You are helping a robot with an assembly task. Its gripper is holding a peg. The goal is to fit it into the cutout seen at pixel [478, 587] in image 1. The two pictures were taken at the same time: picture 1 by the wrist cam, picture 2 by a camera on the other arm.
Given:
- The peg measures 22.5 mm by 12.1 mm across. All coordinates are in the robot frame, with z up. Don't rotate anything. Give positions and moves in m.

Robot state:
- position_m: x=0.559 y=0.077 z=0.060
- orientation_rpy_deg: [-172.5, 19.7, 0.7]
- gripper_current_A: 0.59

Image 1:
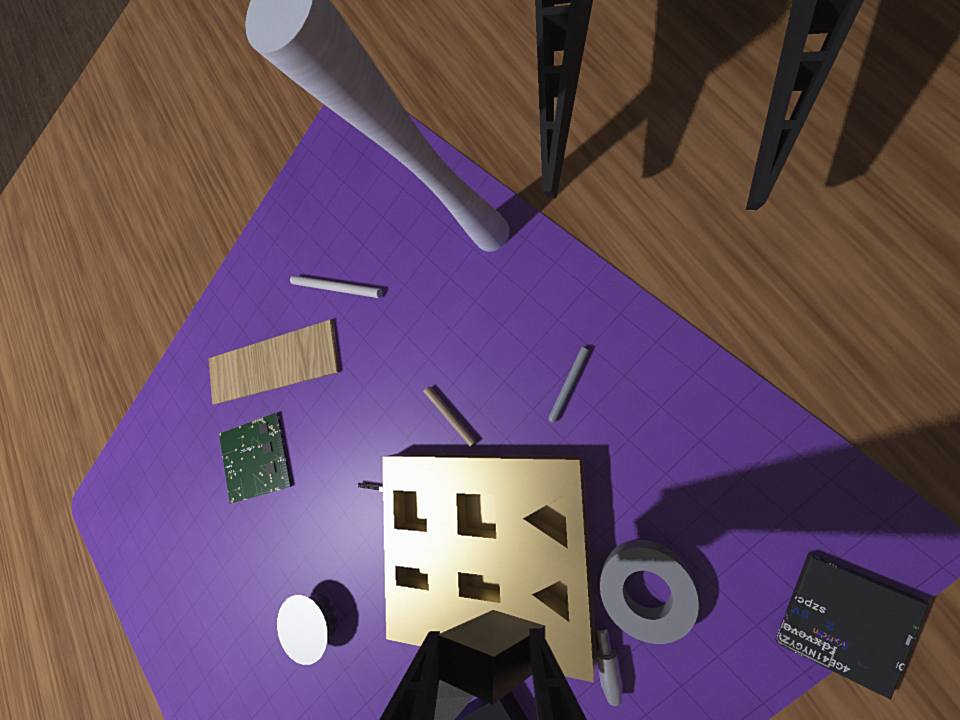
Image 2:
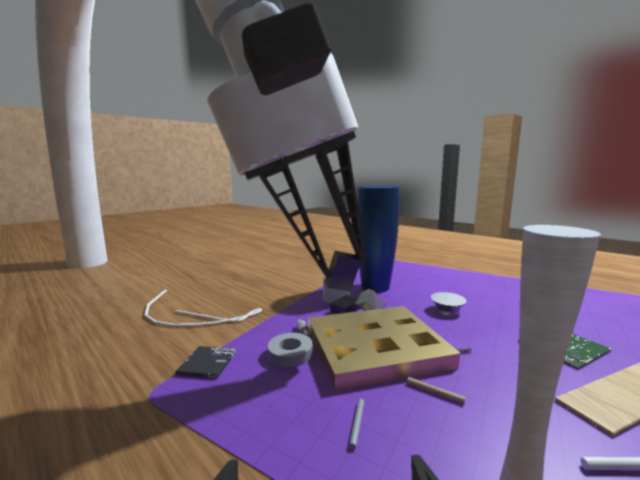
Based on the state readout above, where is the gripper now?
x=0.559 y=0.077 z=0.060

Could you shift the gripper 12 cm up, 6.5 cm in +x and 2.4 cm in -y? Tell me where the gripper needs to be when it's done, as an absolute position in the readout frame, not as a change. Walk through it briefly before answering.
Now at x=0.559 y=0.077 z=0.060
Move by x=0.065 y=-0.024 z=0.120
x: 0.559 + 0.065 = 0.624
y: 0.077 - 0.024 = 0.053
z: 0.060 + 0.120 = 0.180
Answer: x=0.624 y=0.053 z=0.180

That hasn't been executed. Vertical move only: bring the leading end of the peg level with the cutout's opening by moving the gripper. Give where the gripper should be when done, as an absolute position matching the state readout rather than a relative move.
x=0.559 y=0.077 z=0.011
